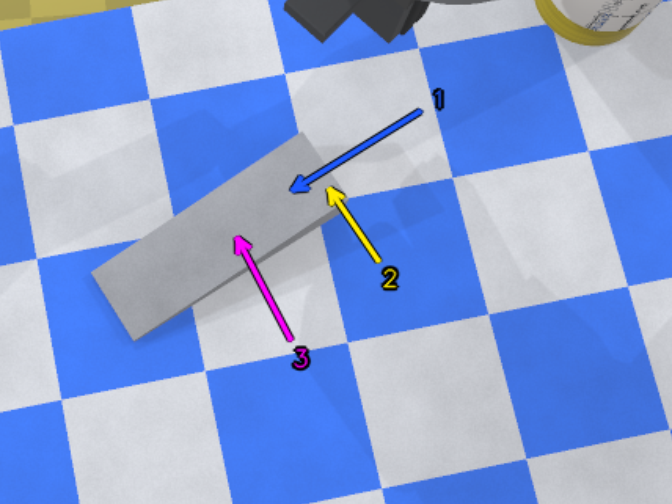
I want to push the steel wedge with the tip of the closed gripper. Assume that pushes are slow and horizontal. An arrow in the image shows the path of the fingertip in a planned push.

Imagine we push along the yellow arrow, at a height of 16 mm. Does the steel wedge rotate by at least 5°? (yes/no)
yes

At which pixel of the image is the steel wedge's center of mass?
[243, 222]

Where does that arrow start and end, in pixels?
From [378, 260] to [329, 189]
